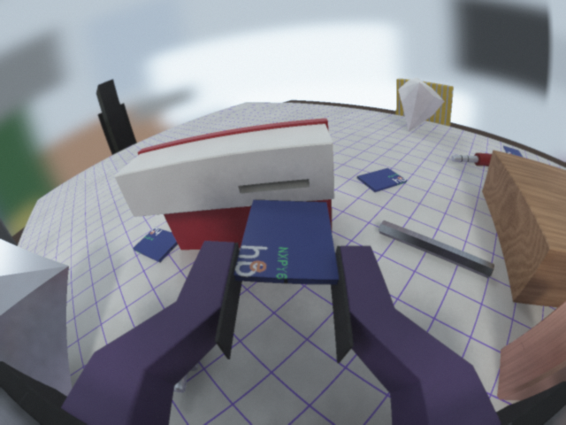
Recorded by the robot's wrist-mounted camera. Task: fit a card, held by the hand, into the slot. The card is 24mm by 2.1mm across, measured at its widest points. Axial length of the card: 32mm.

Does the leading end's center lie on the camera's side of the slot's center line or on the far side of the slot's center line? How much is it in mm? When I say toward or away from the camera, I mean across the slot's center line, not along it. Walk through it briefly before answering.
Leading end at [289, 203], slot at [273, 186]
Gap along the axis ≈ 7.5 mm
Pushed straight in, it lands at [290, 191]
Its miss has a component of 3.3 px away from the camera
Scale that way ≈ 2.45 px/mm
Offset = 3.3 / 2.45 = 1.3 mm
Answer: far side, 1.3 mm
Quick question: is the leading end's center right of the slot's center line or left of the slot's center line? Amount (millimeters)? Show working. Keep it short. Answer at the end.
Leading end at [289, 203], slot at [273, 186]
Gap along the axis ≈ 7.5 mm
Pushed straight in, it lands at [290, 191]
Its miss has a component of 17.2 px right
Scale that way ≈ 2.84 px/mm
Offset = 17.2 / 2.84 = 6.1 mm
Answer: right, 6.1 mm
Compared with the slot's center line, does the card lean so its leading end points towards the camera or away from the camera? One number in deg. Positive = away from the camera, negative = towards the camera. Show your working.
If it were straight, the card would be seen about 34° from end-on
It's seen about 34° from end-on
Its back end leans 34 - 34 = 0°
Answer: 0
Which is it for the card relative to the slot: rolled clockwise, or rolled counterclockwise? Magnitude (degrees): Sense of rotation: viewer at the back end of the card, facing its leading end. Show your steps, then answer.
Across its leading end, its midline runs from [253, 201] to [326, 204]
Matched to the slot, that would run from [254, 206] to [326, 200]
So it's rolled about 8° clockwise
Answer: clockwise, 8°
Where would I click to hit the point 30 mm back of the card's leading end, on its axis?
[286, 274]
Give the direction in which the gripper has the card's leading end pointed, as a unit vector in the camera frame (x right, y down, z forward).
[0.05, -0.59, 0.81]
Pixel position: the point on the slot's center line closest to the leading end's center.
[271, 197]
